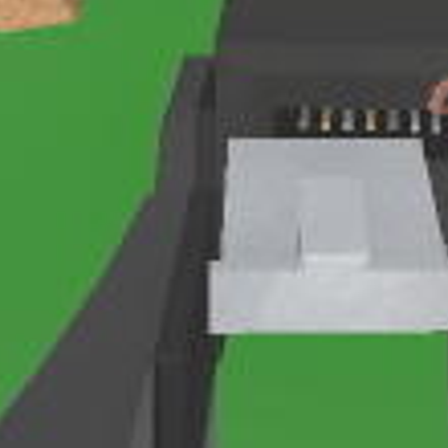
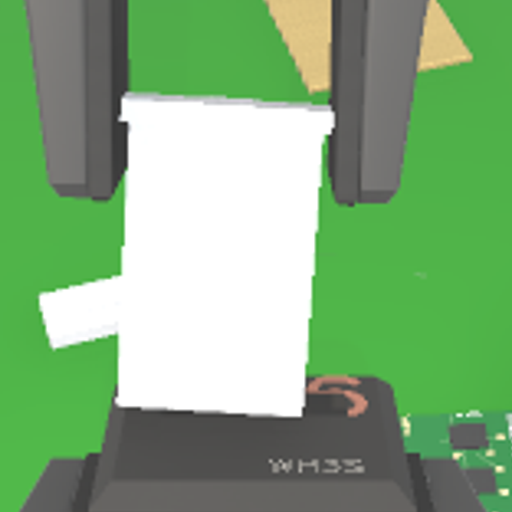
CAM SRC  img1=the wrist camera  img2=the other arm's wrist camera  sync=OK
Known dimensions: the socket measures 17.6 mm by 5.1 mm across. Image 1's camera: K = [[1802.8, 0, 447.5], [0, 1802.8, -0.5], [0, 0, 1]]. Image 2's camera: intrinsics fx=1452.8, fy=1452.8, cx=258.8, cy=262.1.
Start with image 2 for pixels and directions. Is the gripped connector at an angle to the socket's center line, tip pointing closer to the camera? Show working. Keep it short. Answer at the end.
If it were straight, the gripped connector would be seen about 64° from end-on
It's seen about 71° from end-on
Its tail end leans 71 - 64 = 7° farther from the camera, so its tip points closer to the camera
Answer: yes
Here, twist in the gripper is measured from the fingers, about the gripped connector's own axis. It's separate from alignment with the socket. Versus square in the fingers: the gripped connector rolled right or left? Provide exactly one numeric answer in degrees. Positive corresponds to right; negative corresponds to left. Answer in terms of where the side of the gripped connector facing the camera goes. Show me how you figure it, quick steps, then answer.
Across its tip, its midline runs from (119, 399) to (301, 410)
Square in the fingers, that would run from (119, 399) to (301, 410)
So it's rolled about 0°
Answer: 0
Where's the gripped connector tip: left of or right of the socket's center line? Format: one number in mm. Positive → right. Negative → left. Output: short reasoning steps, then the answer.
Tip at (210, 405), socket at (253, 403)
Gap along the axis ≈ 0.9 mm
Pushed straight in, it lands at (210, 413)
Its miss has a component of 43.1 px left
Scale that way ≈ 10.62 px/mm
Offset = 43.1 / 10.62 = 4.1 mm
Answer: -4.1
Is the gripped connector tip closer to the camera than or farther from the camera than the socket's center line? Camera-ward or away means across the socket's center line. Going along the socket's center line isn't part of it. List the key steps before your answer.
Image 2: tip at (210, 405), socket at (253, 403)
Image 1: tip at (324, 161), socket at (370, 134)
Let g be the gap along the axis, d the offset away from image 2's camera, and s the offset to the right in image 2
s ≈ -4.1 mm
In image 2 it looks -0.2 mm out along the axis: 0.9 g + 0.44 d + 0.01 s = -0.2
In image 1 it looks 2.4 mm out along the axis: 0.47 g - 0.88 d - 0.03 s = 2.4
Solving: g = 0.9 mm, d = -2.1 mm
Answer: closer
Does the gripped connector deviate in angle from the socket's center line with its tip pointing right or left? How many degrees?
left, 4°
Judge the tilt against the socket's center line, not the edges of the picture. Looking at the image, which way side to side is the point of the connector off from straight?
Left
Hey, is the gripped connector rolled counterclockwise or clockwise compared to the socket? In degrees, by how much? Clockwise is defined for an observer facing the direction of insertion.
0°
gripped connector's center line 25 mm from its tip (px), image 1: (333, 282)
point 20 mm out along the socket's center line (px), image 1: (366, 253)
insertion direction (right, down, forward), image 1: [-0.02, -0.40, 0.91]
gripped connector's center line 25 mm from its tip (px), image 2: (225, 139)
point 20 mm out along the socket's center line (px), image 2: (253, 203)
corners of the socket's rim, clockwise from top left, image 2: (162, 391), (344, 391), (347, 415), (159, 415)
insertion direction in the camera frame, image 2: [0.00, 0.94, 0.35]
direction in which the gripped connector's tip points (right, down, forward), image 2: [-0.06, 0.97, 0.23]
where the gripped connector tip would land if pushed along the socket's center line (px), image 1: (325, 156)
